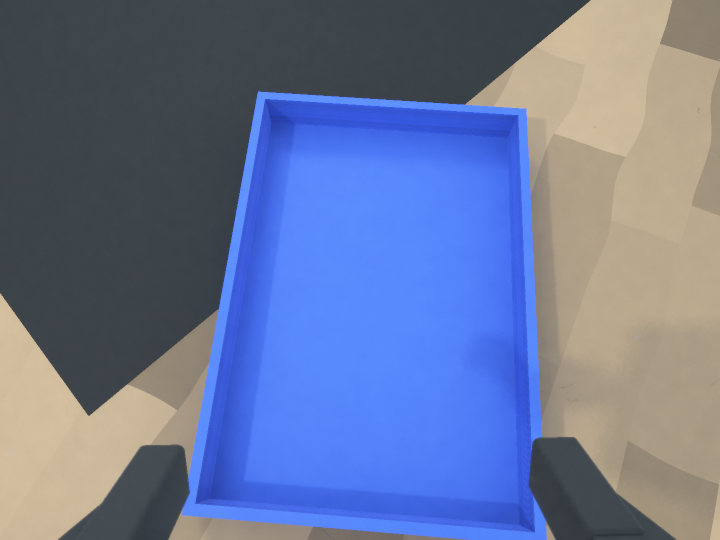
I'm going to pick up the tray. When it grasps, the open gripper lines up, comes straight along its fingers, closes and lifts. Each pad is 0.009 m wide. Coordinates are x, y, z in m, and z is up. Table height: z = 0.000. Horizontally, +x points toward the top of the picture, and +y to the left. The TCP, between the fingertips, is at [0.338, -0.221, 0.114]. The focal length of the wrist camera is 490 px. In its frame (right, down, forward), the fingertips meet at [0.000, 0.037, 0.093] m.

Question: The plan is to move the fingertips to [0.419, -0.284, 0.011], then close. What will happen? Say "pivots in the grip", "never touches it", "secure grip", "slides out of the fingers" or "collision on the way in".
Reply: secure grip

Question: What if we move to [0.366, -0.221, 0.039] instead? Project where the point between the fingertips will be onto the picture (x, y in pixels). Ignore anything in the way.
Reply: [359, 372]

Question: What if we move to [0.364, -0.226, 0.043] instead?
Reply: [372, 377]

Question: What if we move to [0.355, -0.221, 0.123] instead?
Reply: [359, 369]

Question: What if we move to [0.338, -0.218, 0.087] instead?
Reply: [346, 462]

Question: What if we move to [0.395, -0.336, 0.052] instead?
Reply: [689, 282]

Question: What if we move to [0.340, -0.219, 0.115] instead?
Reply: [346, 457]

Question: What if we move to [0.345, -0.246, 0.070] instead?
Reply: [446, 433]

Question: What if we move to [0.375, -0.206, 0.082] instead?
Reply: [306, 318]
